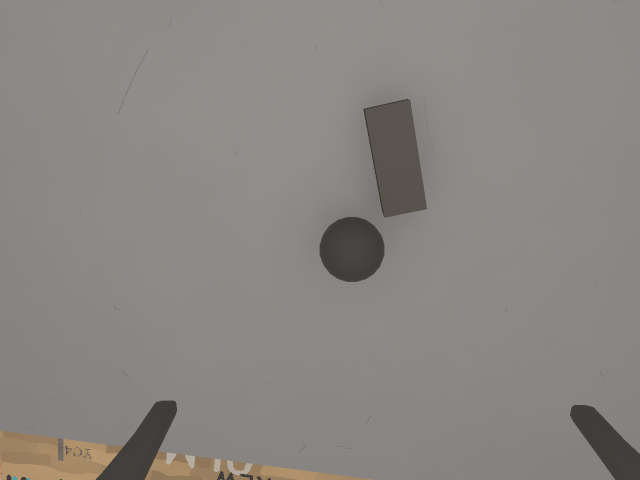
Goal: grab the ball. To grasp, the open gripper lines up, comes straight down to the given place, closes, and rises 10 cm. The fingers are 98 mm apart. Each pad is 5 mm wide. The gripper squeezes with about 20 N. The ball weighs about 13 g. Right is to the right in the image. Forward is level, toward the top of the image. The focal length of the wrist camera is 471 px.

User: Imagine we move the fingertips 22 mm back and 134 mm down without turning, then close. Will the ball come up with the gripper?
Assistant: No

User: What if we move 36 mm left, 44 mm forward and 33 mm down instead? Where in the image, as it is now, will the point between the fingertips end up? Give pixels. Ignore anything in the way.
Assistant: (242, 205)

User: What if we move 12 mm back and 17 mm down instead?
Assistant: (367, 409)

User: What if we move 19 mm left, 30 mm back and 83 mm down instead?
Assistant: (311, 346)
